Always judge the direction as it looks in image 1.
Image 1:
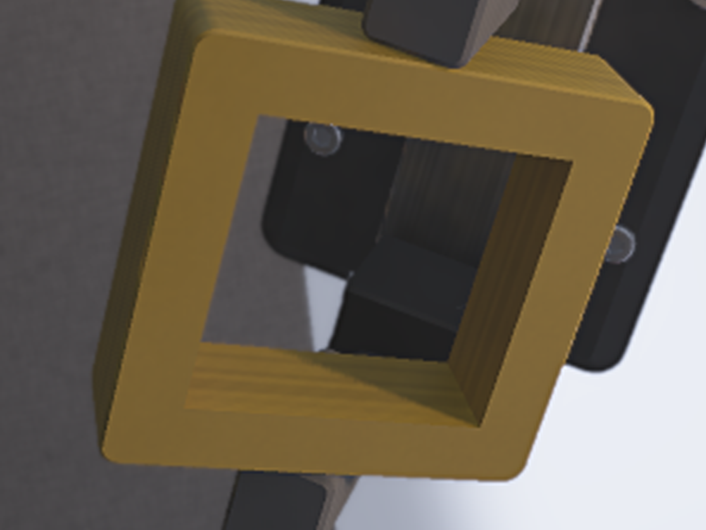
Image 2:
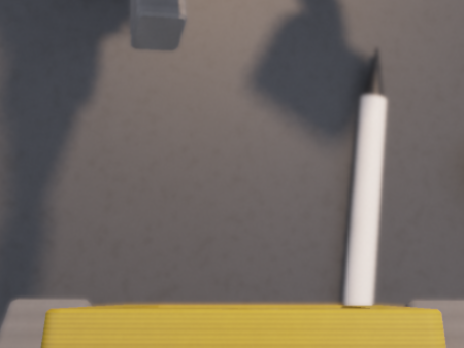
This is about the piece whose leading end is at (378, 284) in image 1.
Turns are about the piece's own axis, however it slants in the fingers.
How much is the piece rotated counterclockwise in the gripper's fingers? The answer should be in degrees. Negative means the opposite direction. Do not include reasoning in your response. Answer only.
0
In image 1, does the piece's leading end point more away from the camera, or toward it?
toward
